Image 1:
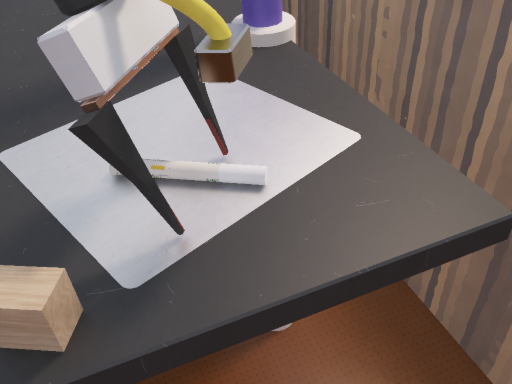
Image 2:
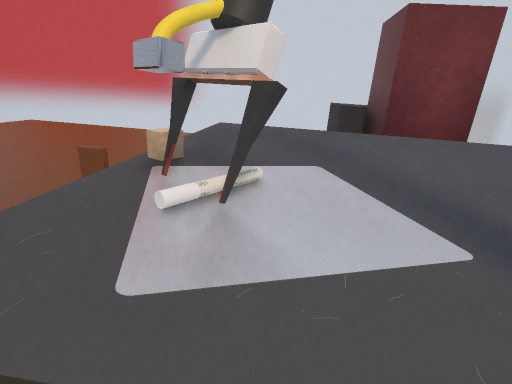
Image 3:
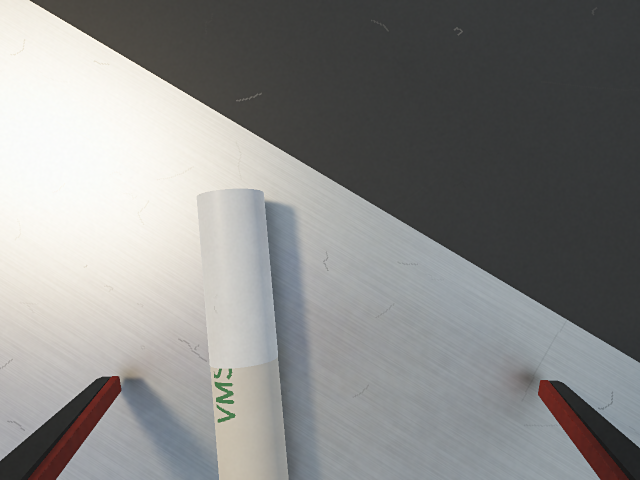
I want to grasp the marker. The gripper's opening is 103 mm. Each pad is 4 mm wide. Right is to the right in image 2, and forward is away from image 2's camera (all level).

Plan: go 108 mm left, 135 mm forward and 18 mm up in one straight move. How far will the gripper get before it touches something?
About 25 mm
